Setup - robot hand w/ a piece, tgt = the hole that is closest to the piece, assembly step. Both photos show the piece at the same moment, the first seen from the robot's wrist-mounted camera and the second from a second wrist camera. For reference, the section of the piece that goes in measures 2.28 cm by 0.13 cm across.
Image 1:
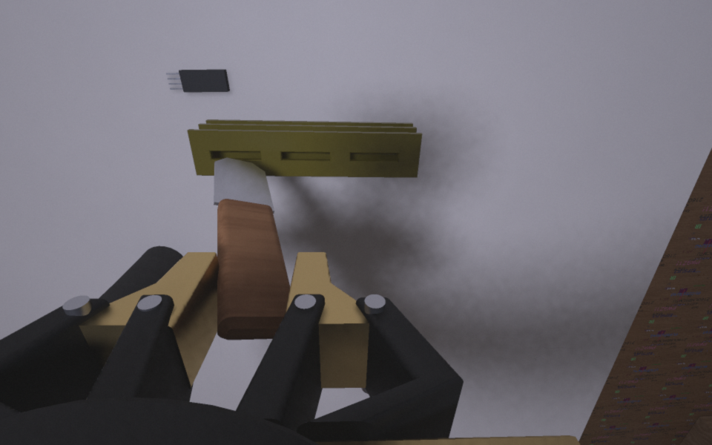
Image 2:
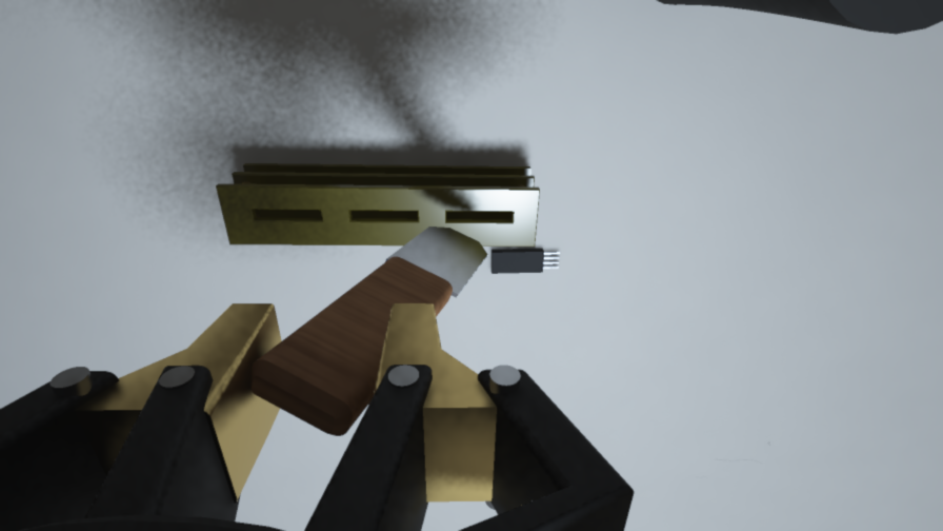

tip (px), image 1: [239, 160]
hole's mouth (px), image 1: [235, 155]
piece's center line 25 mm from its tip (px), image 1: [242, 185]
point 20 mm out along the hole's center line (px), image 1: [223, 167]
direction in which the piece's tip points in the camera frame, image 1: [-0.32, -0.56, 0.76]
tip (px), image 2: [464, 235]
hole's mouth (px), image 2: [479, 217]
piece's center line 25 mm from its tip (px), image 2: [442, 257]
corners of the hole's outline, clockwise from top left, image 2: [446, 211], [513, 212], [512, 222], [446, 222]
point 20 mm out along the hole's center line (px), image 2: [481, 239]
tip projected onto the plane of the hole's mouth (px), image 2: [464, 220]
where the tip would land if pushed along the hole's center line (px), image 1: [246, 153]
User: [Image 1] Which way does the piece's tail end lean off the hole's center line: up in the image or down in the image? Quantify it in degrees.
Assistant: 8 deg down
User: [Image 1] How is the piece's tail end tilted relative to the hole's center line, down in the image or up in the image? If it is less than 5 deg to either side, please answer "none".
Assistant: down
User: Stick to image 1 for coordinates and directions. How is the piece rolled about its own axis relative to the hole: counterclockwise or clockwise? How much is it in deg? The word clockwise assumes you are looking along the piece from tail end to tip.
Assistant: 20 deg clockwise
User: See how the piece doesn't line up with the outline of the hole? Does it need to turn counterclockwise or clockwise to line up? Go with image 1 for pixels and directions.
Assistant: counterclockwise
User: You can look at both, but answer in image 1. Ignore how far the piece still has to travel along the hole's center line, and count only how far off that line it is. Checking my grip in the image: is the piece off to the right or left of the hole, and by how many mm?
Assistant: Right, 6.1 mm
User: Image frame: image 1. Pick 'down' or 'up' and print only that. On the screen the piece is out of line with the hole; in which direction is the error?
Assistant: up
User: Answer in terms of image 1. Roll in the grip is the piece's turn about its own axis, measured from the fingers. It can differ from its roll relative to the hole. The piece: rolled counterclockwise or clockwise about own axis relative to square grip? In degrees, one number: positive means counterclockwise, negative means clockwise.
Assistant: -21
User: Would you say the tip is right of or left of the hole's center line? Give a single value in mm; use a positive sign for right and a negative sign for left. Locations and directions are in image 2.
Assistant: -6.1
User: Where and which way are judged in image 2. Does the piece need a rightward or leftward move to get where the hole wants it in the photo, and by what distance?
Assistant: Rightward, 6.1 mm
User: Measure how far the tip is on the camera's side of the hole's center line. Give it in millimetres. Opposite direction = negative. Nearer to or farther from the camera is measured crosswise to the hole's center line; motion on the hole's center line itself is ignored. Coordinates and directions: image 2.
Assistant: -1.1
